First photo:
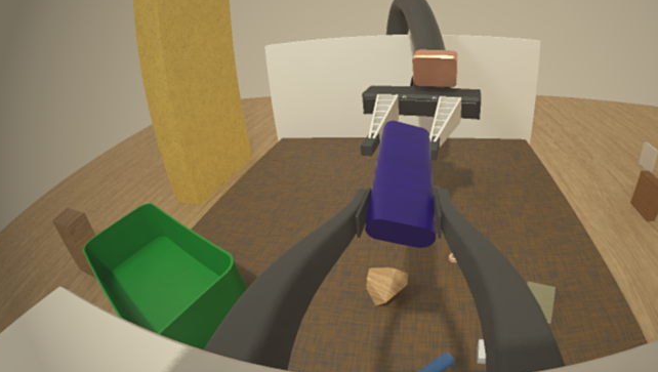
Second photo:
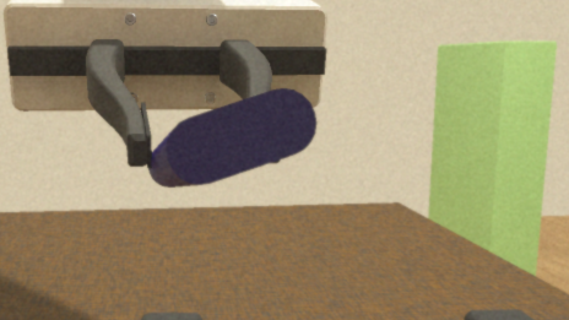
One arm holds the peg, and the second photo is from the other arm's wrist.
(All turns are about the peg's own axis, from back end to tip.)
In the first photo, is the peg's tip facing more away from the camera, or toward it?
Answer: Away
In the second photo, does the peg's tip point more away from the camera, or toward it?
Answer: Toward
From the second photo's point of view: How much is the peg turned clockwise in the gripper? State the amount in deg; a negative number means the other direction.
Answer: -17
